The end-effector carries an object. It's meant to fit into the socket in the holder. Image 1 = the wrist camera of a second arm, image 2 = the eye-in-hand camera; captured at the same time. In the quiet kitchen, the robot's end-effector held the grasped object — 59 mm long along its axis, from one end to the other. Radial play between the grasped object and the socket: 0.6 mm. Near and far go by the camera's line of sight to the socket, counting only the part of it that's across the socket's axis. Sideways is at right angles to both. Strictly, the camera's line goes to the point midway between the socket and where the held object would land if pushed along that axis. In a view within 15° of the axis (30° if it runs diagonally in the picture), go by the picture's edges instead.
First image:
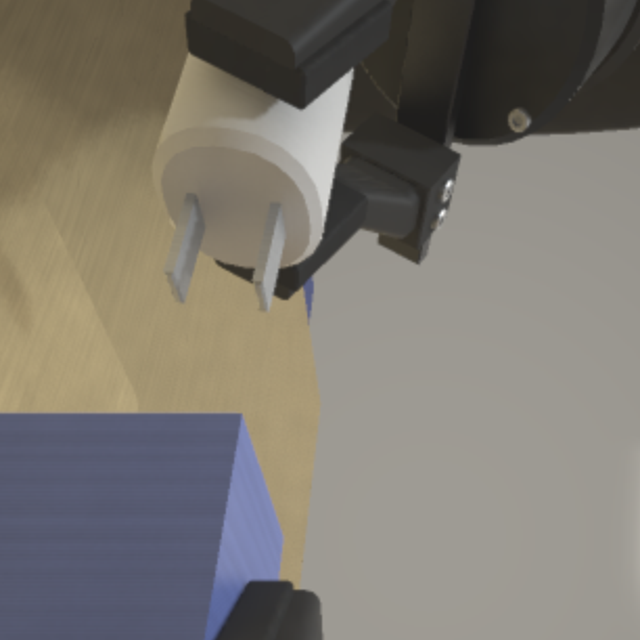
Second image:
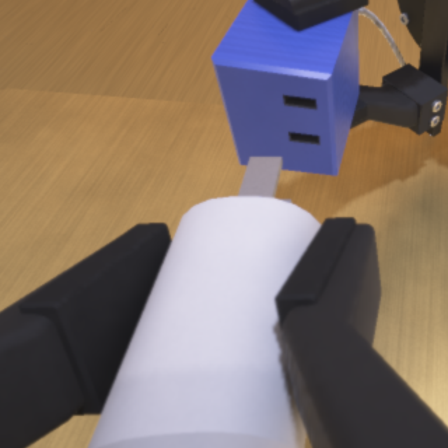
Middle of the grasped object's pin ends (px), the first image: [217, 293]
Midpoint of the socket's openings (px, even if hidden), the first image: [133, 449]
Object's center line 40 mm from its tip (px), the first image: [264, 108]
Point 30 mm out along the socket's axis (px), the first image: [175, 286]
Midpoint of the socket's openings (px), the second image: [302, 121]
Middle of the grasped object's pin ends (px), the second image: [272, 180]
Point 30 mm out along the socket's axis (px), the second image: [270, 207]
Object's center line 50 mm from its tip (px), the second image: [214, 411]
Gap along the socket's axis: 28 mm
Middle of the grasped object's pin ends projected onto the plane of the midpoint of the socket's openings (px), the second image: [302, 101]
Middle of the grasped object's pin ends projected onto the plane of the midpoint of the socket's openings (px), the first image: [184, 446]
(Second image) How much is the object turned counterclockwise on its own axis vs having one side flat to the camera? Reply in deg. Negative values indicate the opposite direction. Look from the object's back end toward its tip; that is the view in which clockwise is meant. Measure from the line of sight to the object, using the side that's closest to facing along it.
19
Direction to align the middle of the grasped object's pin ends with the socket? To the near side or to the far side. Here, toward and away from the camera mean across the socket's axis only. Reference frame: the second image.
Far side
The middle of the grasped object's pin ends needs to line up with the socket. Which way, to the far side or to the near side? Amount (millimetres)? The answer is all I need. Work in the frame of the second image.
Far side, 6 mm
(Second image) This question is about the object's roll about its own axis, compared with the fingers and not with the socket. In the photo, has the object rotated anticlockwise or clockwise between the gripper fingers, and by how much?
It has rotated 7° clockwise between the fingers.
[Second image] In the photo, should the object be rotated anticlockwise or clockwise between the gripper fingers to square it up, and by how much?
It should be rotated 7° anticlockwise between the fingers.
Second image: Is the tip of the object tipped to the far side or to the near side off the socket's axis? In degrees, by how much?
Far side, 7°
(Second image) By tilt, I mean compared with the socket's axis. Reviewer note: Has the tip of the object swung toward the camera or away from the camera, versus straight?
The tip has swung 7° away from the camera.
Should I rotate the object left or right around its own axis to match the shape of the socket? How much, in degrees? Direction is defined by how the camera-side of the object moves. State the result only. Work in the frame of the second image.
Right, 4°
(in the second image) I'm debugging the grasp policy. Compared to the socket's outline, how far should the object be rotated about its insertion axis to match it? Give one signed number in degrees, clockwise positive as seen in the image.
4°
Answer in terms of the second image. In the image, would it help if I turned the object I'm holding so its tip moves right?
Yes
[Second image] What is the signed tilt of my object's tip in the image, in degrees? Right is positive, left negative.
-4°
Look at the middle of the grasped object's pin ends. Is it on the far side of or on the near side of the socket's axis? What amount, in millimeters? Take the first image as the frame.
Near side, 3 mm
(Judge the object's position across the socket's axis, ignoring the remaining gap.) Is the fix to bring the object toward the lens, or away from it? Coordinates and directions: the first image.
Away from the lens, 3 mm.
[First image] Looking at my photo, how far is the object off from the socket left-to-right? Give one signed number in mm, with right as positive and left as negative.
+6 mm
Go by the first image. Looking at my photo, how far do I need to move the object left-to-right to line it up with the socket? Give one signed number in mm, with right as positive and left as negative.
-6 mm
